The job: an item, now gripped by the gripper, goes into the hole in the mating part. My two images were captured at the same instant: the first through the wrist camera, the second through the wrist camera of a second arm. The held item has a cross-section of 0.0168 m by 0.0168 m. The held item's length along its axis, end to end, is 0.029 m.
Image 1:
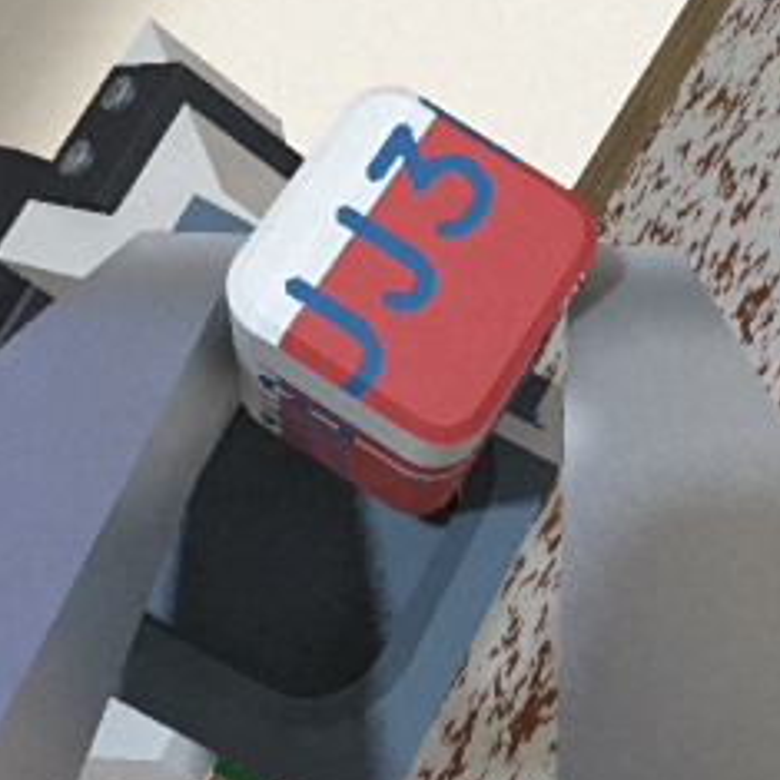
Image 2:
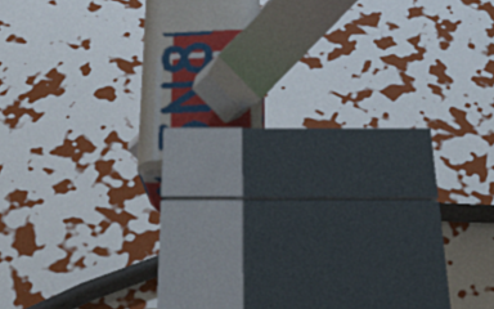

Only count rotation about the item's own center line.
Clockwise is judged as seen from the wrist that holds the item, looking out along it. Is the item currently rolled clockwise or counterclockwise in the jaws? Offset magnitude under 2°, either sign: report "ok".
clockwise
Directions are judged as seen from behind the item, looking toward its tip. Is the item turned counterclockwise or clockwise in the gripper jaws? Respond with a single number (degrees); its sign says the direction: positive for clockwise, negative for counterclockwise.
30
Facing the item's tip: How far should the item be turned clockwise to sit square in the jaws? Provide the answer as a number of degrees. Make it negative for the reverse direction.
30
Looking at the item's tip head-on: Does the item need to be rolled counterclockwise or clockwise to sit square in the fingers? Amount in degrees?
clockwise, 30°
